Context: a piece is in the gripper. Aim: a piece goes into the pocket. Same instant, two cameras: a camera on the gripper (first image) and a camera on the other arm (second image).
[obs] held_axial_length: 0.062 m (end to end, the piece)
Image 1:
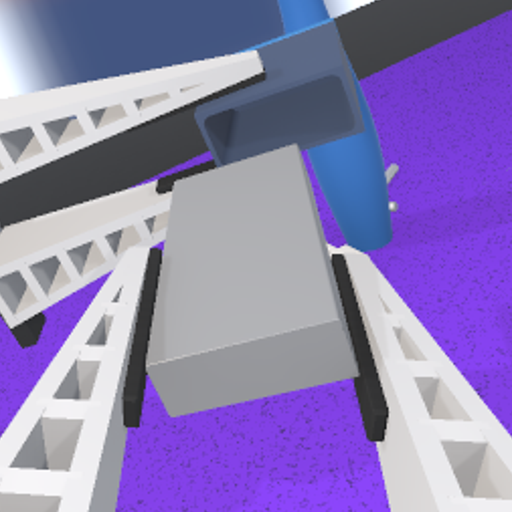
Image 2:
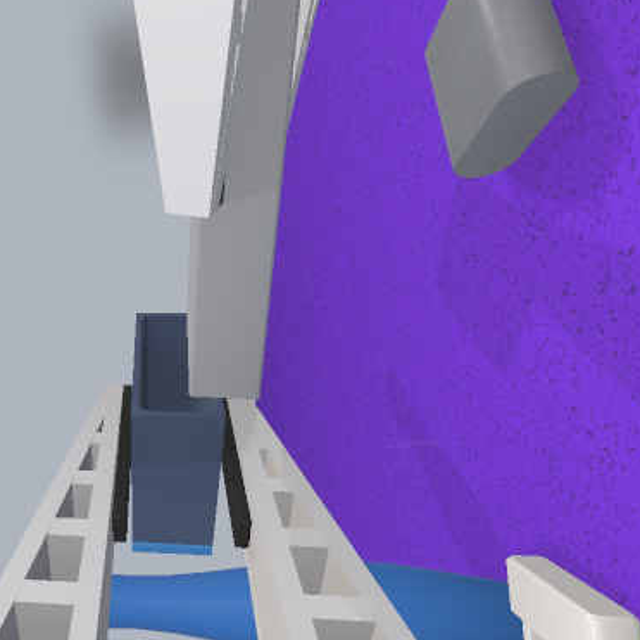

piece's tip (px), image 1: (241,183)
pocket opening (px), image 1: (278,123)
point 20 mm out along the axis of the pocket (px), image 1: (276,161)
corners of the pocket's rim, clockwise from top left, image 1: (200,118), (338,72), (358,128), (223,169)
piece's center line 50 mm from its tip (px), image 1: (247,318)
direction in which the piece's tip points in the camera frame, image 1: [0.09, -0.43, 0.90]
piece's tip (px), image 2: (218,351)
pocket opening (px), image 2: (174,358)
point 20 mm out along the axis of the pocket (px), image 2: (177,276)
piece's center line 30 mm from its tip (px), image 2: (228,194)
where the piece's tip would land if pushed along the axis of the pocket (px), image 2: (214,393)
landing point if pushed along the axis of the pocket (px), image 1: (244,163)
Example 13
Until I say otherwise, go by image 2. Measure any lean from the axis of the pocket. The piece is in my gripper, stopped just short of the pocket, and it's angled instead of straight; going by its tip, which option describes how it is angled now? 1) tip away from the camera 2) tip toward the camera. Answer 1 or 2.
2
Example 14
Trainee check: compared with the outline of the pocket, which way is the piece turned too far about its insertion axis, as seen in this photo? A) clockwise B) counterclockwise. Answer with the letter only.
A
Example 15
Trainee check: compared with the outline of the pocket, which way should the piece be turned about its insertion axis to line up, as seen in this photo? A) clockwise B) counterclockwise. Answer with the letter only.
B
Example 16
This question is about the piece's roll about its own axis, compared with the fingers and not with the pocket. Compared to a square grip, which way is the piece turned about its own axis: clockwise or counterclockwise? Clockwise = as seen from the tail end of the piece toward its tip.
counterclockwise
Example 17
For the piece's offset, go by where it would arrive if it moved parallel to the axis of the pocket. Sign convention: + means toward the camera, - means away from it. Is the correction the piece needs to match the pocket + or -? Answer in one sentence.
The correction is -.
